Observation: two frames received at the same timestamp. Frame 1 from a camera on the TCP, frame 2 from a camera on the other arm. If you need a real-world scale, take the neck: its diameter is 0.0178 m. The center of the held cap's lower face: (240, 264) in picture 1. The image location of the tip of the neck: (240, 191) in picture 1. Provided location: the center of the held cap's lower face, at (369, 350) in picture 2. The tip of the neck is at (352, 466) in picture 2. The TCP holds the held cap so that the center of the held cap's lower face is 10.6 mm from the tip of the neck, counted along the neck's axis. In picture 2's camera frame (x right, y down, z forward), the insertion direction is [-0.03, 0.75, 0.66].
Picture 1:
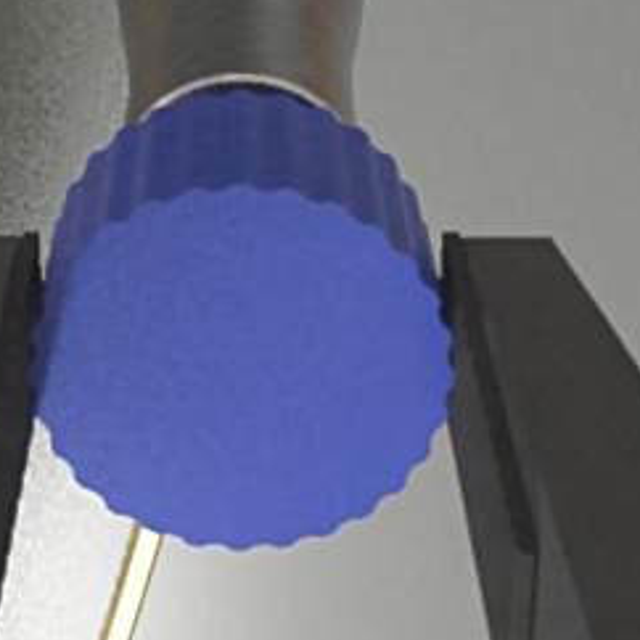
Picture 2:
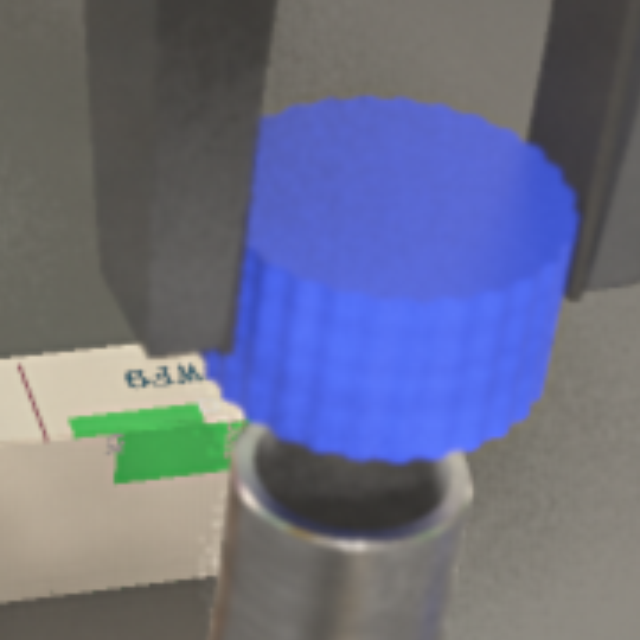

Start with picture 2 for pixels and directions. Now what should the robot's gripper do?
It's lined up and straight, so slide it straight on.

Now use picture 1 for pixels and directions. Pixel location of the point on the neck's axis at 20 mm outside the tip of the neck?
(240, 341)

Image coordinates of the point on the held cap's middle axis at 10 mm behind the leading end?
(240, 346)

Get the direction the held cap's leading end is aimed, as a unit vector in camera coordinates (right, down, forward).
[0.03, -0.36, 0.93]

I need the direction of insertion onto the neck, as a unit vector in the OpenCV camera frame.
[0.02, -0.36, 0.93]

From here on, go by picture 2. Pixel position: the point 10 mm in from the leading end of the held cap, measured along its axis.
(387, 233)

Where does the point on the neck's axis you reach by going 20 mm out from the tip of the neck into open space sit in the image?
(386, 241)

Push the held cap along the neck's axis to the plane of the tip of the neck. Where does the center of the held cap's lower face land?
(352, 465)

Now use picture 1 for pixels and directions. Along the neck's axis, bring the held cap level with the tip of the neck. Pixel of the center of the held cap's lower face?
(240, 191)

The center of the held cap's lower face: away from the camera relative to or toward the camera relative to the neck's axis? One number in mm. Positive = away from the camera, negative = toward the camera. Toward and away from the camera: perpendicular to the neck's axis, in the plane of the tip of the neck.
0.0
